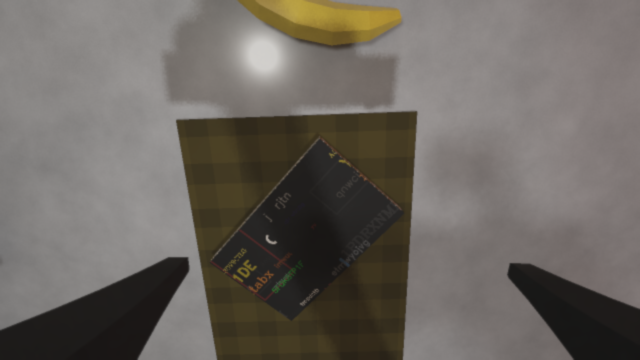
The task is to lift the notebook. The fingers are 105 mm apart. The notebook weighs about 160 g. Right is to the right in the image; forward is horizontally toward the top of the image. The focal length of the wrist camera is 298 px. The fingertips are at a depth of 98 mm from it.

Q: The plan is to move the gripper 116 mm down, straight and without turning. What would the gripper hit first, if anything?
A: Nothing
